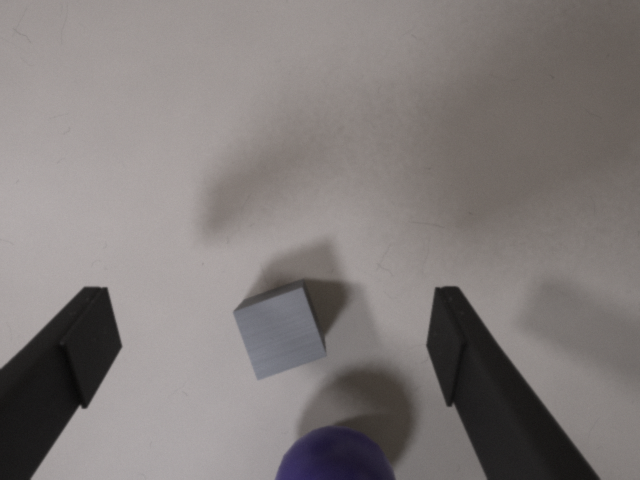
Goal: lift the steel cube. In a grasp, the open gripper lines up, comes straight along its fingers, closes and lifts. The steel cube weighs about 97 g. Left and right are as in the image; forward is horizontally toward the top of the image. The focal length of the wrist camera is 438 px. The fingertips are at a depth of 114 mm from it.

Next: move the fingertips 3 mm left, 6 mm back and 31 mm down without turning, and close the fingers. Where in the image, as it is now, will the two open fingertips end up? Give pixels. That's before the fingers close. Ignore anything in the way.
(149, 316) and (396, 315)

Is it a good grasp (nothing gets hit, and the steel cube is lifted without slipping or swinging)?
Yes.
